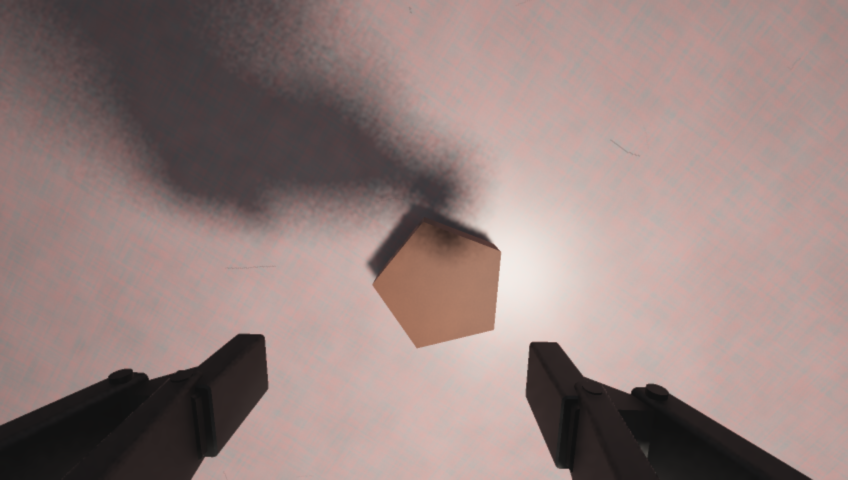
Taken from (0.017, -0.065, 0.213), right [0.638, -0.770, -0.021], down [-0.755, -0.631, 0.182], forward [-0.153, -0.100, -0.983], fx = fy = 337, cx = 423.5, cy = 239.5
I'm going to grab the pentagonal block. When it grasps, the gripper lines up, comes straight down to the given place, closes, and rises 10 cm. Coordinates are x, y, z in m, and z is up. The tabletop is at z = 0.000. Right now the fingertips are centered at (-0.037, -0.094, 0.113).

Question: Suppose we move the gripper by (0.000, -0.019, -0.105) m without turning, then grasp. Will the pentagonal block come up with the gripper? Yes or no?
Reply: Yes

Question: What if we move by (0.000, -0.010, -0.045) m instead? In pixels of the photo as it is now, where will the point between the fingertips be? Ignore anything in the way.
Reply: (422, 324)

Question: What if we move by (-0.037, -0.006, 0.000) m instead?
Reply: (341, 451)

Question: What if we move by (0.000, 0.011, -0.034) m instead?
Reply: (383, 306)

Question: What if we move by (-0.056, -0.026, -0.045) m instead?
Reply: (375, 426)

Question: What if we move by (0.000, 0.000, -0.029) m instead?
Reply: (403, 326)

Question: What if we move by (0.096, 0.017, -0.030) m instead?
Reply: (533, 106)

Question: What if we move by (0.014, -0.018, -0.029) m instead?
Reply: (459, 329)

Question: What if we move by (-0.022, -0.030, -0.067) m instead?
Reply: (426, 359)
